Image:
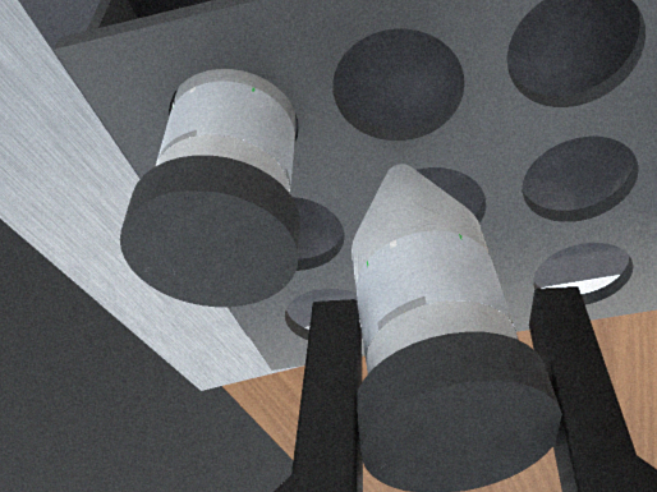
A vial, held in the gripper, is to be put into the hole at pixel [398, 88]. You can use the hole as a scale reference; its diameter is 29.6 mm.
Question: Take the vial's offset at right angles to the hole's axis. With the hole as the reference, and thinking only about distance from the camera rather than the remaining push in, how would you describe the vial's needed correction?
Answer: Closer to the camera
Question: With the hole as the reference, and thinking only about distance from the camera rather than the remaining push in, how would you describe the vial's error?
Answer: Further from the camera than the target
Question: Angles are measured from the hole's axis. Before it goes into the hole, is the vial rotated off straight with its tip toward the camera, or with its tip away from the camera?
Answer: It's rotated with its tip away from the camera.
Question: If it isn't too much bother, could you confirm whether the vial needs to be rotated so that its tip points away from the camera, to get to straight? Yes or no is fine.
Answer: No
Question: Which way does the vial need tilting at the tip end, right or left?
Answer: Right
